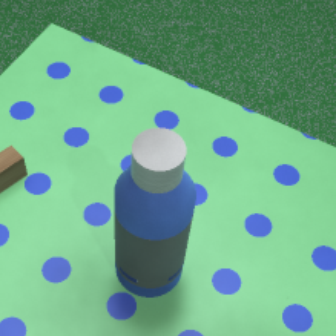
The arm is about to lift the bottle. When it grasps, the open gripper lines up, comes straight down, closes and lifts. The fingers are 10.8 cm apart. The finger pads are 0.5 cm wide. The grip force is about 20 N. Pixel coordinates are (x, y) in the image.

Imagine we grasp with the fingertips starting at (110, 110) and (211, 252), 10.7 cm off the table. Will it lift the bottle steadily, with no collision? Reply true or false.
true
